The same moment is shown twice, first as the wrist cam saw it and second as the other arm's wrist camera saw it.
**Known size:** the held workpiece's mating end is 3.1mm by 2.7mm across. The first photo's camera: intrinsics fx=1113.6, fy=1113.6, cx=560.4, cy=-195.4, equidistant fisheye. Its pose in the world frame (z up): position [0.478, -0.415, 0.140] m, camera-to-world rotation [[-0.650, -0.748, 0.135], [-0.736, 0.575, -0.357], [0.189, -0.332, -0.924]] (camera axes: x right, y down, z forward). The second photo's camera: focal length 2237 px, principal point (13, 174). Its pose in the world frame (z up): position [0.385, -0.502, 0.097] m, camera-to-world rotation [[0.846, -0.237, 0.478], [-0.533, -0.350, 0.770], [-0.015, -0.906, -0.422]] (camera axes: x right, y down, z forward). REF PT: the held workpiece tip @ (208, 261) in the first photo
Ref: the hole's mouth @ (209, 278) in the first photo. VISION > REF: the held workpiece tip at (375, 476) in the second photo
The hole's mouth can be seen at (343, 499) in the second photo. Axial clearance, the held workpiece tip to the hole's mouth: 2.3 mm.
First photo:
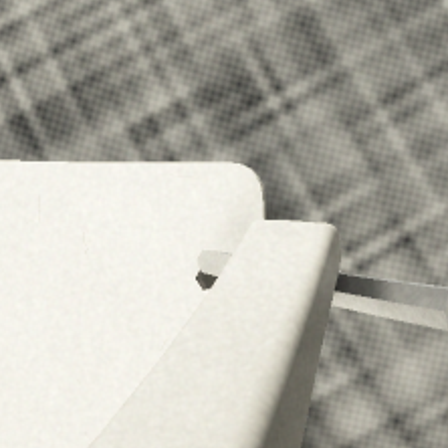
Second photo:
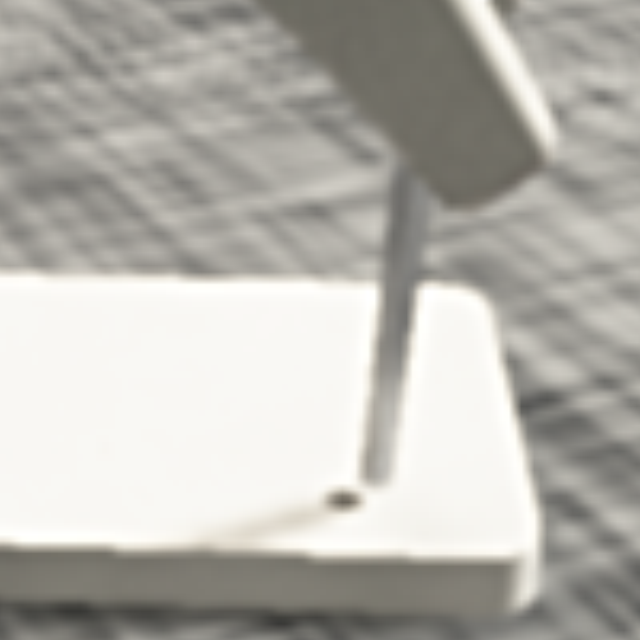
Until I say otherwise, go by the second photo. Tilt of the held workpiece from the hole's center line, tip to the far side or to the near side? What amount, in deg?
Far side, 21°

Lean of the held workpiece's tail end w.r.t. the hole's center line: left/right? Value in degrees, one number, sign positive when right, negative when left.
+2

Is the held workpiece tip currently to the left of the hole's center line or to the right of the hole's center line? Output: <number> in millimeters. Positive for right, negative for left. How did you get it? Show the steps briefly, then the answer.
Tip at (375, 476), hole at (343, 499)
Gap along the axis ≈ 2.3 mm
Pushed straight in, it lands at (373, 502)
Its miss has a component of 30.7 px right
Scale that way ≈ 13.69 px/mm
Offset = 30.7 / 13.69 = 2.2 mm
Answer: +2.2
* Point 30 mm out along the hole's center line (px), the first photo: (171, 304)
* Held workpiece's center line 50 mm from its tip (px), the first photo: (373, 295)
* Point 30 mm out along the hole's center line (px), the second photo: (363, 129)
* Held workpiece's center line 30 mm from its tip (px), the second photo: (410, 196)
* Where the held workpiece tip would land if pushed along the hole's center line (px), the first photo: (210, 260)
